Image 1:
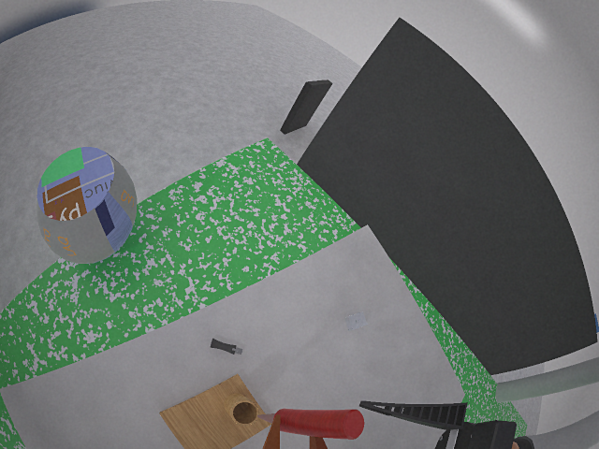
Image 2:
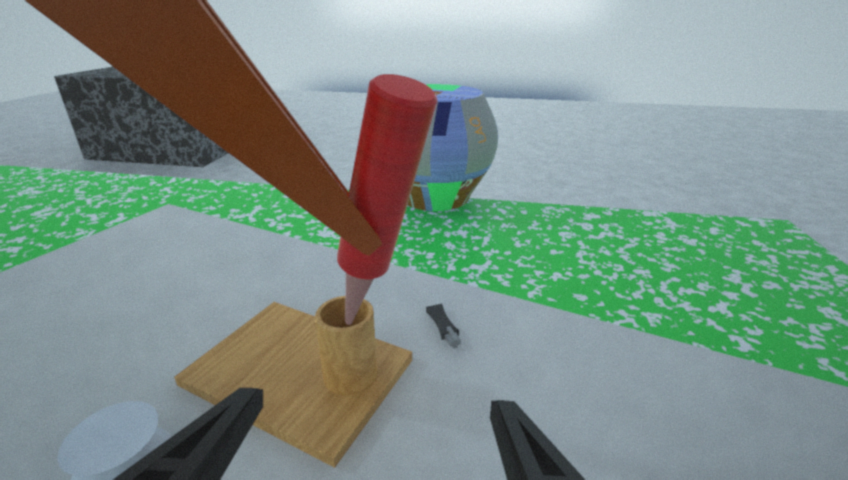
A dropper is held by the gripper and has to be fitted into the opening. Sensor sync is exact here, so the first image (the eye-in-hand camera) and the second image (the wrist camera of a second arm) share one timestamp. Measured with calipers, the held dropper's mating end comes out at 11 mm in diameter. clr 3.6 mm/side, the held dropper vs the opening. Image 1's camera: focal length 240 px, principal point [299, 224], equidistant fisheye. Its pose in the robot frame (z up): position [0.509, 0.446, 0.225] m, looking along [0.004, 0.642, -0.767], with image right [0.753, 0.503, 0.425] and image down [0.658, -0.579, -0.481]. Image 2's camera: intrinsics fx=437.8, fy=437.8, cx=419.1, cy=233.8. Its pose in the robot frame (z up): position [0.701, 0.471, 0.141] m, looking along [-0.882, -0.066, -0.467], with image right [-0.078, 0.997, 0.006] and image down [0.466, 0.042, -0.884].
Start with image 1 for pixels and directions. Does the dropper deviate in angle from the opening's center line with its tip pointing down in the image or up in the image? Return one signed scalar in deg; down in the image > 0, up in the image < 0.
+7
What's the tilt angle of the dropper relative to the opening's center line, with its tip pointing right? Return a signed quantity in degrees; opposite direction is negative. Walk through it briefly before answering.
Tip at [258, 416]
50 mm back along its center line: [304, 422]
If it were straight, that would be at [283, 434]
The difference has a component of 22.2 px right
At about 1.61 px/mm, that's 22.2 / 1.61 = 13.8 mm
Its tail end leans asin(13.8 / 50) = 16° that way, so its tip points left
Final answer: -16
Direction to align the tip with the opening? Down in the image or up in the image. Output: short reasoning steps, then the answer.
Tip at [258, 416], opening at [245, 413]
Gap along the axis ≈ 2.8 mm
Pushed straight in, it lands at [257, 415]
Its miss has a component of 2.2 px down in the image
Scale that way ≈ 1.18 px/mm
Offset = 2.2 / 1.18 = 1.9 mm
Final answer: Up
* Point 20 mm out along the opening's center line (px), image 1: [251, 419]
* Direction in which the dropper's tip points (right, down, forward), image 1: [-0.65, 0.50, 0.57]
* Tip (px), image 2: [348, 322]
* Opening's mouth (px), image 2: [344, 312]
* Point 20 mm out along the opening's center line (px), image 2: [340, 267]
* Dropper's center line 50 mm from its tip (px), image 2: [375, 211]
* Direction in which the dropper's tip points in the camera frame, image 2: [-0.25, 0.76, 0.60]
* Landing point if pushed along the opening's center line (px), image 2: [349, 328]
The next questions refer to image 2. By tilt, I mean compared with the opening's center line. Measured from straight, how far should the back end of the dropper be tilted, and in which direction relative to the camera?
13°, away from the camera
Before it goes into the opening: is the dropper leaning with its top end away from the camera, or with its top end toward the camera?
toward
